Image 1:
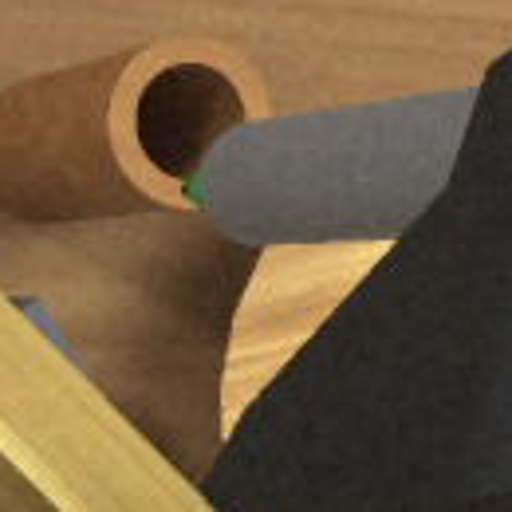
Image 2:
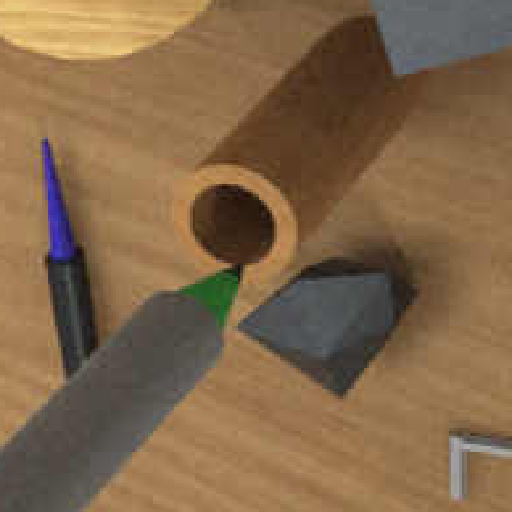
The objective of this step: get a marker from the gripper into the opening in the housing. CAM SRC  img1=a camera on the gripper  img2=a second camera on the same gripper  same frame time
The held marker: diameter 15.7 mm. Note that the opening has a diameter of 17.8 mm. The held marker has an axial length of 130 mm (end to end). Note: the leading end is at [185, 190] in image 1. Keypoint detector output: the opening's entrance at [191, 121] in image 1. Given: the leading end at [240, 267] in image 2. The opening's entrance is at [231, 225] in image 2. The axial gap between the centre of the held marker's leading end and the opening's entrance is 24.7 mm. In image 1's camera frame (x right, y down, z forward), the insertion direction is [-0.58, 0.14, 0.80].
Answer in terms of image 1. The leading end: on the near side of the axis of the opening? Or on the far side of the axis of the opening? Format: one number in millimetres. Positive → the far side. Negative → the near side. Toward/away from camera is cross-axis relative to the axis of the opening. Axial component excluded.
-13.2
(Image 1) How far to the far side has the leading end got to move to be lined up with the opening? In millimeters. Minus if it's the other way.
13.2
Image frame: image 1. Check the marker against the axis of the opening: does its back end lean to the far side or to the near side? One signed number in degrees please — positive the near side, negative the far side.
-1
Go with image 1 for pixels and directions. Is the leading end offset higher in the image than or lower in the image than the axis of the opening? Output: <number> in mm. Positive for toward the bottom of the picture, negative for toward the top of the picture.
9.5
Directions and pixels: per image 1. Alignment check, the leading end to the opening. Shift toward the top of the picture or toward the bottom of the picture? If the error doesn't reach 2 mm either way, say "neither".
up
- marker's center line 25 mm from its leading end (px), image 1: [271, 181]
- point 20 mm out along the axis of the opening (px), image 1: [249, 110]
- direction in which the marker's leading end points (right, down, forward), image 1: [-0.60, 0.13, 0.79]
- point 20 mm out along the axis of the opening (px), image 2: [182, 280]
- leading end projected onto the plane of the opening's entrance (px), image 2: [302, 195]
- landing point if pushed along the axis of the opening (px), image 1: [117, 198]
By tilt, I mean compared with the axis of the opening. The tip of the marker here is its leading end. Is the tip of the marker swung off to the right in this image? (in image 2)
Yes.
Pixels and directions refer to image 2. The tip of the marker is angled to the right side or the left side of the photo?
It is angled to the right side.
